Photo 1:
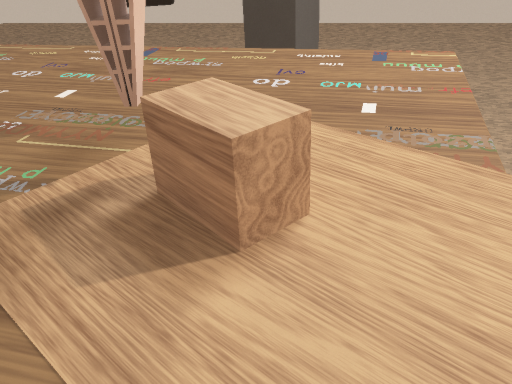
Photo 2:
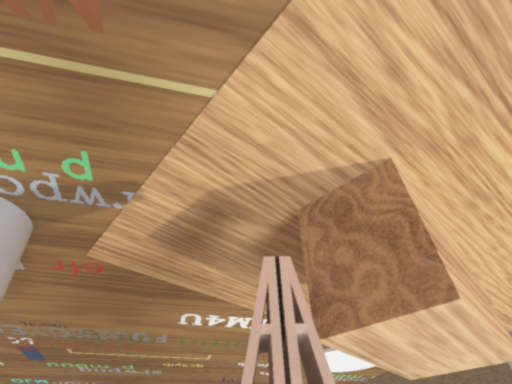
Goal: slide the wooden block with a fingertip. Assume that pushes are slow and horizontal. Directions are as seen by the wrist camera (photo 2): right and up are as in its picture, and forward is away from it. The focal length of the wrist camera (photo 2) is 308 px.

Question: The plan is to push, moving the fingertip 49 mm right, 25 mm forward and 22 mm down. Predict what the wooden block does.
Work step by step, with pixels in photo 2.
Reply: The push goes from (275, 265) to (383, 302).
In photo 2, it goes mostly right.
The center of mass is at (401, 279). Projected to the push's height, it's at (415, 315).
The push's line passes through the center of mass.
Pushing right, through the center of mass, slides it with almost no turn.
Answer: It slides along with almost no turn.

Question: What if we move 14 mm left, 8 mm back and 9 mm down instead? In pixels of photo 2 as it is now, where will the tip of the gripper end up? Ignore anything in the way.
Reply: (235, 297)

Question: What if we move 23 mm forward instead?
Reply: (272, 254)

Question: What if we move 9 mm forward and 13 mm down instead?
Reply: (274, 293)
